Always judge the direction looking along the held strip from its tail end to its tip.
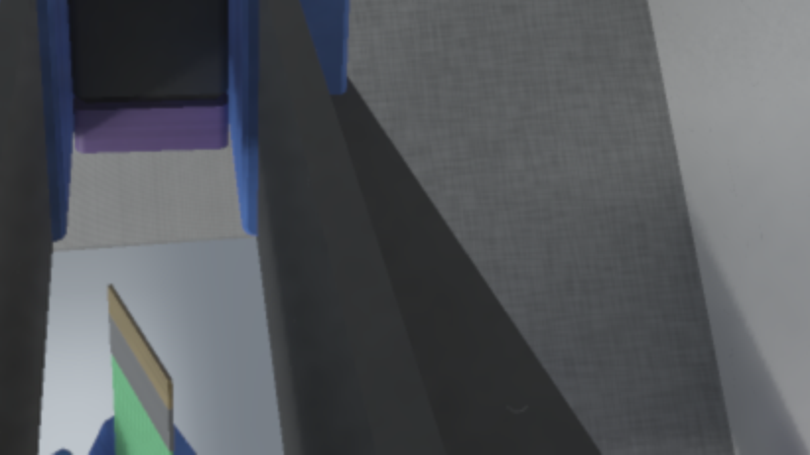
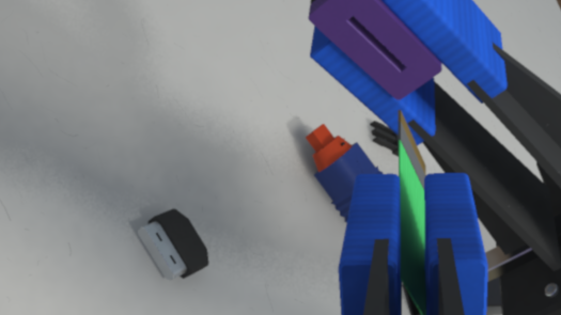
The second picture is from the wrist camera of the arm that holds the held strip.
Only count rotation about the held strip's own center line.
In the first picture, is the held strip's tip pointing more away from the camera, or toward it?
Toward

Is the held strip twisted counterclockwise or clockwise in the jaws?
Counterclockwise

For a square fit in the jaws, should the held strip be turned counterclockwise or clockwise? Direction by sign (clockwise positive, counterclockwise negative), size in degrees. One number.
18.3
